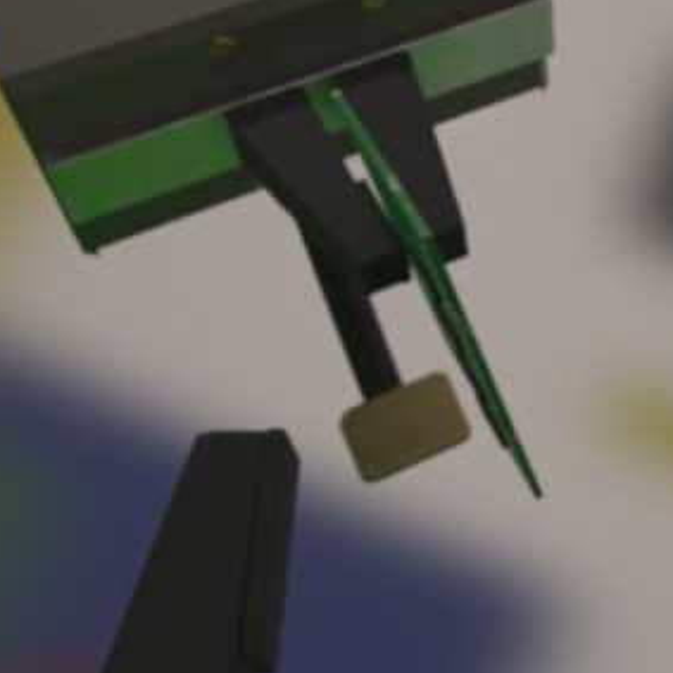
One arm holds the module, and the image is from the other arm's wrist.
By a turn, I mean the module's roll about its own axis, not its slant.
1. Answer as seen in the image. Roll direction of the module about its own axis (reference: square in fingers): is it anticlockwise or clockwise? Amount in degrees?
anticlockwise, 9 deg
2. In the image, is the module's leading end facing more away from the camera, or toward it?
toward
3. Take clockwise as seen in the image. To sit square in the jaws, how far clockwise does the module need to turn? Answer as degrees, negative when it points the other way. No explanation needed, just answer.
9
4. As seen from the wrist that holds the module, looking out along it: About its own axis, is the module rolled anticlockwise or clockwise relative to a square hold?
clockwise
